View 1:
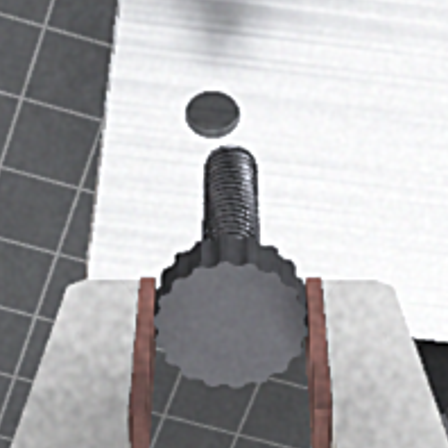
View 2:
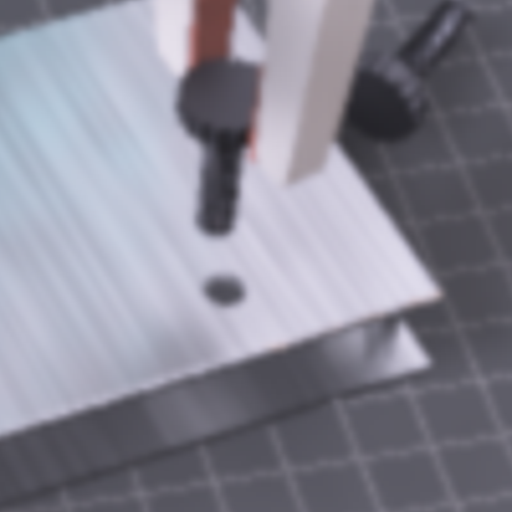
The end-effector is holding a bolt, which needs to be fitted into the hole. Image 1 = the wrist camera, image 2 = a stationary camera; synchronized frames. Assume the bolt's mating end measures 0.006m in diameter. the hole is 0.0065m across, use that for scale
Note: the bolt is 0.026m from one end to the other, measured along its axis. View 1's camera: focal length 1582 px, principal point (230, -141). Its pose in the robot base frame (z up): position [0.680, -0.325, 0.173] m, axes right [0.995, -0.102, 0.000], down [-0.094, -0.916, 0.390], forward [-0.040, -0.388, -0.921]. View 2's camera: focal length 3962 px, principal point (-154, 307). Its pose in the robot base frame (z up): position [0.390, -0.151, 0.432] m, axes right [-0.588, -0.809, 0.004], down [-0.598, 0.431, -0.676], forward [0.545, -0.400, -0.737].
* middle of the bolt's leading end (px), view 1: (230, 166)
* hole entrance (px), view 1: (212, 114)
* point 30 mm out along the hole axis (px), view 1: (209, 281)
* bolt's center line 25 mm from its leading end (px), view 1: (230, 320)
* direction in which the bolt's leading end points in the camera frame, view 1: [0.00, -0.39, 0.92]
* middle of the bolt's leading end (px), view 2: (215, 224)
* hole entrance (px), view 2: (225, 289)
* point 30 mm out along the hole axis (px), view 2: (241, 141)
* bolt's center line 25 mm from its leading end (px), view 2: (229, 97)
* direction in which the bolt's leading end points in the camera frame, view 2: [0.00, 0.68, 0.74]
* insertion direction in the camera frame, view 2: [0.00, 0.68, 0.74]
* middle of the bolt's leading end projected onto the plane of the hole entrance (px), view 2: (209, 283)
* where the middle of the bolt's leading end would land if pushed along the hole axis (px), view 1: (230, 105)

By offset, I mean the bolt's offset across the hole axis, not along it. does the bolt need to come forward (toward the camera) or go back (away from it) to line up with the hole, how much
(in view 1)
back, 1 mm

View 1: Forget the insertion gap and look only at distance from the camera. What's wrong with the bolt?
Too close to the camera.

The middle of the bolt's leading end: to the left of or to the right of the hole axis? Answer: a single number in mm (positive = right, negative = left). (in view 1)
+2

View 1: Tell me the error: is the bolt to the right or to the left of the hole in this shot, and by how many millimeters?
To the right, 2 millimeters

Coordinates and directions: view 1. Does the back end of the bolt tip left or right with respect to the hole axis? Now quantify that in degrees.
0°
